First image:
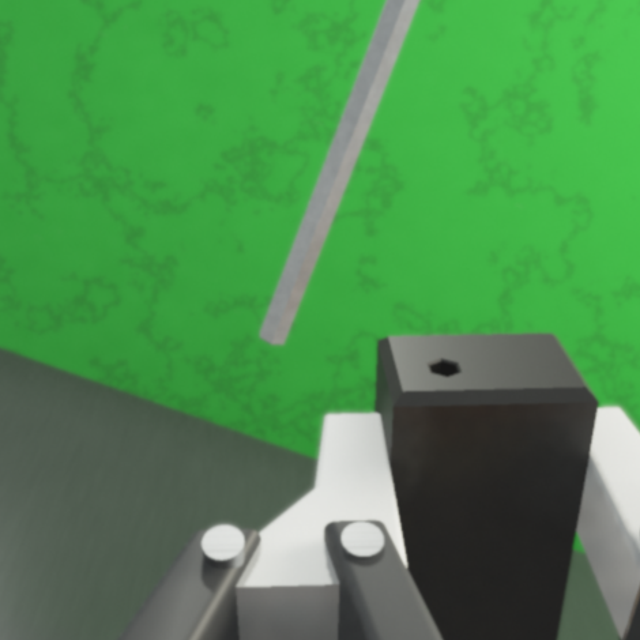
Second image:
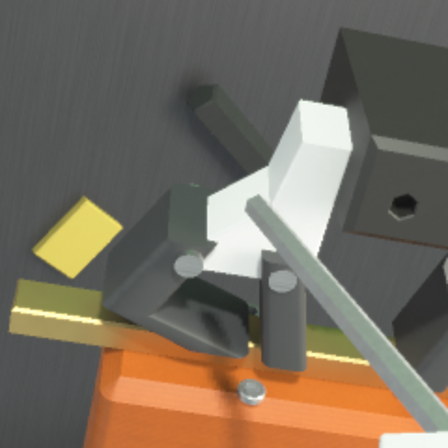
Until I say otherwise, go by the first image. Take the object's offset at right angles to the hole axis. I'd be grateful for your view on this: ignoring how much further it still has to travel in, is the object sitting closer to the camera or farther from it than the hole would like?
closer

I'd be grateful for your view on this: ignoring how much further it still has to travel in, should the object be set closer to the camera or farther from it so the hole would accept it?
farther

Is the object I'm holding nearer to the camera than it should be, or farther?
It's nearer than it should be.

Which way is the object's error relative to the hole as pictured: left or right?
Left

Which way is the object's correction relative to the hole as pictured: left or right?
Right

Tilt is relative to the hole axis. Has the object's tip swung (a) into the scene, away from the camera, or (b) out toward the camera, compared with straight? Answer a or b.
b

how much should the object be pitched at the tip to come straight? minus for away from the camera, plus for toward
-6°

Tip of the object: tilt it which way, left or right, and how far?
20° to the right

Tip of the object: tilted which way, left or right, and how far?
20° to the left

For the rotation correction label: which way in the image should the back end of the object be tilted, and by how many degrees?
Left, 20°
